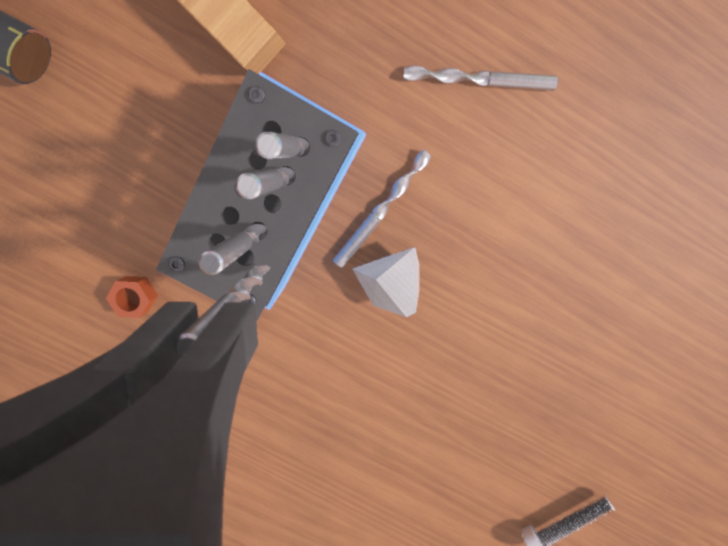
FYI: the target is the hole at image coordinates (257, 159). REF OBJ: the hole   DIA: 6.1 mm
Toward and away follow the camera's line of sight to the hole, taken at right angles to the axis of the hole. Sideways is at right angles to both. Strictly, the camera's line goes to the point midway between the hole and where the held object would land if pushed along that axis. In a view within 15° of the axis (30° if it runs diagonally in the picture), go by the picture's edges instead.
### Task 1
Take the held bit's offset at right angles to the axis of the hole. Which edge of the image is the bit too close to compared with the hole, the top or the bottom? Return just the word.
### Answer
bottom
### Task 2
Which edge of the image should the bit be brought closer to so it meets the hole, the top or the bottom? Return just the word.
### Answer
top
